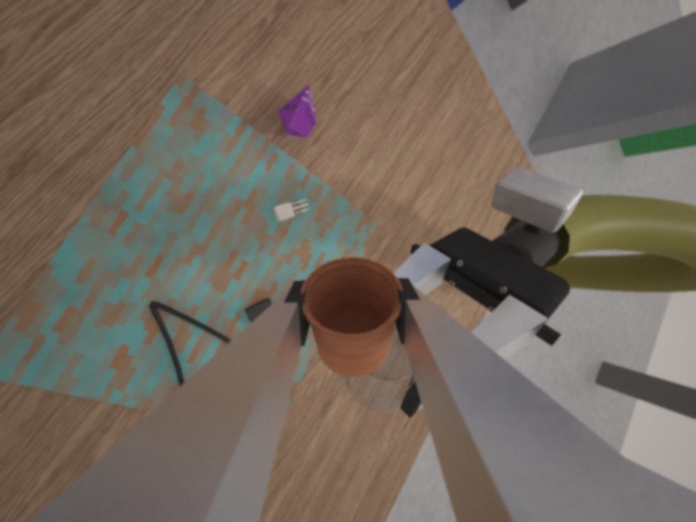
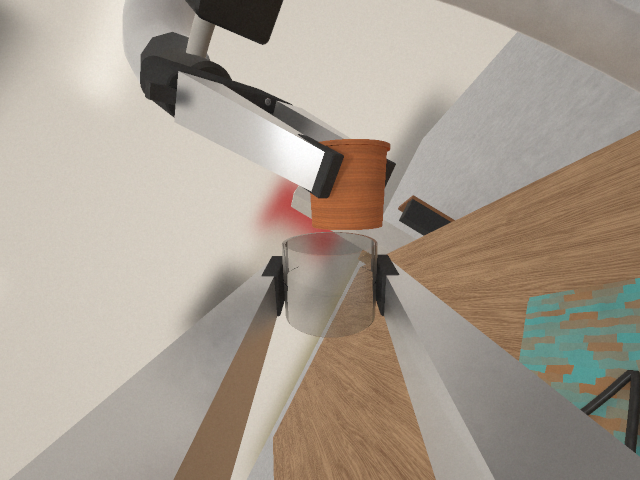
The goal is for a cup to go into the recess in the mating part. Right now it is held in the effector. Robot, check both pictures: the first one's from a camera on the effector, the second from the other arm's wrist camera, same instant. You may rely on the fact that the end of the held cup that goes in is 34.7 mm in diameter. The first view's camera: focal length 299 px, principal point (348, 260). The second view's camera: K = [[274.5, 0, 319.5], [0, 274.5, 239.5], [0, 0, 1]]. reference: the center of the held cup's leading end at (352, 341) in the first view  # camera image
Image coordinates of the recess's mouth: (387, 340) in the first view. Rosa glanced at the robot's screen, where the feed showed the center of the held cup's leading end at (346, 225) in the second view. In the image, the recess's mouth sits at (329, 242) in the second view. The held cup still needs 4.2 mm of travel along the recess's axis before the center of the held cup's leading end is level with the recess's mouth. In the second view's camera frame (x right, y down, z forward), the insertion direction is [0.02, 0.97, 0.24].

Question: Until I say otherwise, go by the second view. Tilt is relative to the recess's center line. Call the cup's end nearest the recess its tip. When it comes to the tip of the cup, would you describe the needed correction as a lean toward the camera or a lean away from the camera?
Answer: Away
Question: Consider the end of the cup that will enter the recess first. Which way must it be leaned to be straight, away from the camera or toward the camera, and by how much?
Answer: Away from the camera, 4.6°
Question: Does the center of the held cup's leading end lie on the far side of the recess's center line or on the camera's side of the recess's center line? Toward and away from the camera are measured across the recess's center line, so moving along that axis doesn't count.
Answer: far side
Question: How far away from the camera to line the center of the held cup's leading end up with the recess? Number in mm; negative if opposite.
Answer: -16.3
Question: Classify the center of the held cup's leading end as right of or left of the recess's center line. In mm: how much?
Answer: right, 8.3 mm
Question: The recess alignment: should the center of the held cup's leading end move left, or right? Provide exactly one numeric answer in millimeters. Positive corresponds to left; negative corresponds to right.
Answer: 8.3
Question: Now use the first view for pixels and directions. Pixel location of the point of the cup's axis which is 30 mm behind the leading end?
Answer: (351, 303)
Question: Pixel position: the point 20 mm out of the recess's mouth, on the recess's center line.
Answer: (393, 315)
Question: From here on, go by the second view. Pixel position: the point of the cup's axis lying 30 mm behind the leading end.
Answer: (346, 163)
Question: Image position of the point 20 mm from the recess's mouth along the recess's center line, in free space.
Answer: (328, 197)
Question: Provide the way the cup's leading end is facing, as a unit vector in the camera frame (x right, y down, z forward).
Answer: [0.02, 0.99, 0.16]
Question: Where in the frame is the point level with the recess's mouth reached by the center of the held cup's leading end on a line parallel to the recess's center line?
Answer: (346, 233)
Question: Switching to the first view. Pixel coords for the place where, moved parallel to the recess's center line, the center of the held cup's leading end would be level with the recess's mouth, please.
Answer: (352, 346)
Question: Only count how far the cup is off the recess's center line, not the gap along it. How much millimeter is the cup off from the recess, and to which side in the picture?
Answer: 16.9 mm to the left
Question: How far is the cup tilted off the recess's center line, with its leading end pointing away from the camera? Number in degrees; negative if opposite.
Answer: 3.6
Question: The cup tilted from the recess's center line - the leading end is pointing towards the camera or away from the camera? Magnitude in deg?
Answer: away, 3.6°
